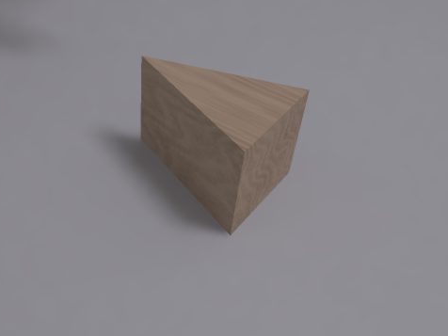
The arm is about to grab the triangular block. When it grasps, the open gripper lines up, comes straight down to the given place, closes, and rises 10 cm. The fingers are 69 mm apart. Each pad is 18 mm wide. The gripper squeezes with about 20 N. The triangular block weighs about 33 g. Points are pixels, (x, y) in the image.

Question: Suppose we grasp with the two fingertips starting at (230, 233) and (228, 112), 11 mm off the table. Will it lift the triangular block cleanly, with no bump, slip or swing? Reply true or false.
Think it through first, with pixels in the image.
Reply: Way in: clear.
The fingers overlap it by 31 mm from their tips.
Width at the pads: 44 mm
Once gripped, the pads press on it about 5° from head-on.
Weight: about 33 g
Center of mass: (223, 140), 9 mm horizontally from the middle of where it's gripped
The pads can hold that.
Answer: true
